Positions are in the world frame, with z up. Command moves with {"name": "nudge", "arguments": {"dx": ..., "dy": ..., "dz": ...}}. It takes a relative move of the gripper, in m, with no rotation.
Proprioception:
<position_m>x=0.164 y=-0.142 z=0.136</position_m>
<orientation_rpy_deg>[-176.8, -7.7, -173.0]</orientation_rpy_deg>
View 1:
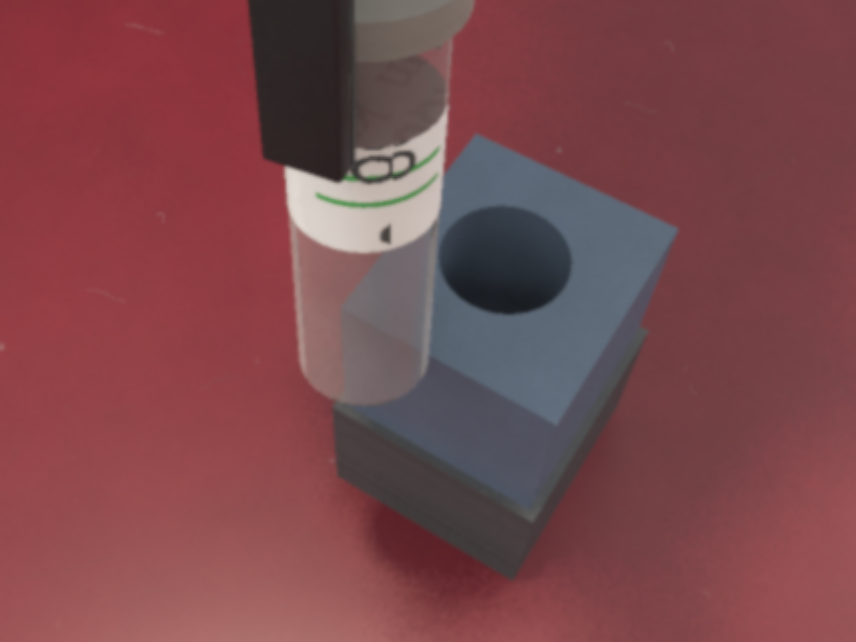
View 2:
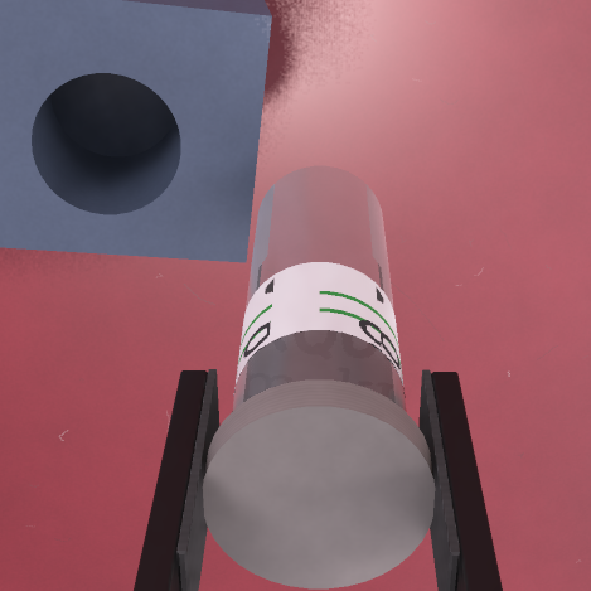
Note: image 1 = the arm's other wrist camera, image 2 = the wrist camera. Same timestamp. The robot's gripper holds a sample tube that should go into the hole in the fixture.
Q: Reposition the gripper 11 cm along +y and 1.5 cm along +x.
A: {"name": "nudge", "arguments": {"dx": 0.015, "dy": 0.110, "dz": 0.000}}
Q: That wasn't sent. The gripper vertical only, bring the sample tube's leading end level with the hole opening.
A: {"name": "nudge", "arguments": {"dx": 0.000, "dy": 0.000, "dz": -0.009}}
